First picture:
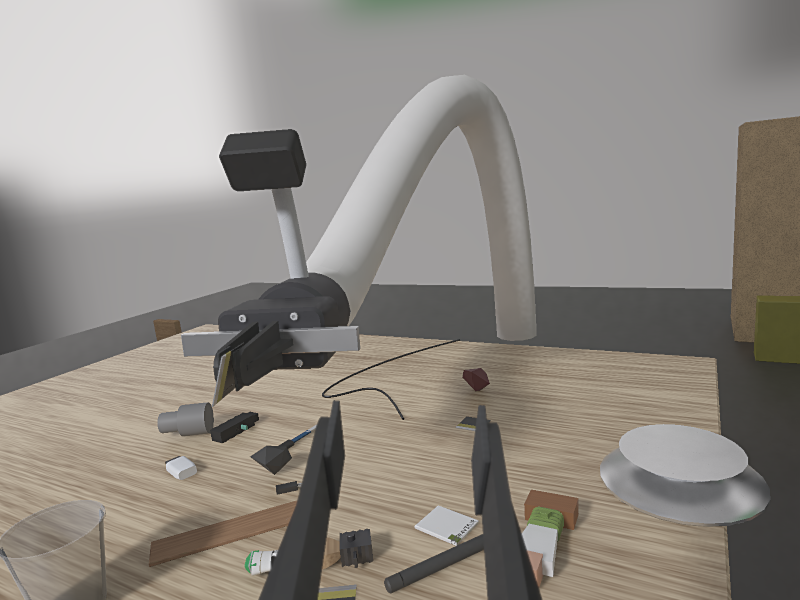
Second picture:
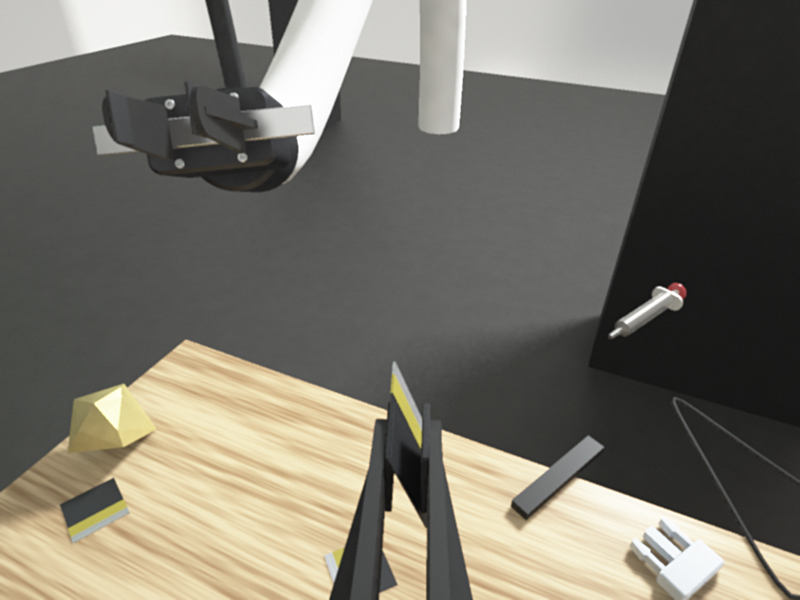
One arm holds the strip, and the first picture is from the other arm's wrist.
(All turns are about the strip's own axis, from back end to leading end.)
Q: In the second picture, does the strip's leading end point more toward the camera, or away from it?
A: Away
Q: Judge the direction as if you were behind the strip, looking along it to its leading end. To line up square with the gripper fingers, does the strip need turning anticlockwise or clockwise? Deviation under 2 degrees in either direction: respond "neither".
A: Clockwise
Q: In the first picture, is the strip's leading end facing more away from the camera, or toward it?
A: Toward
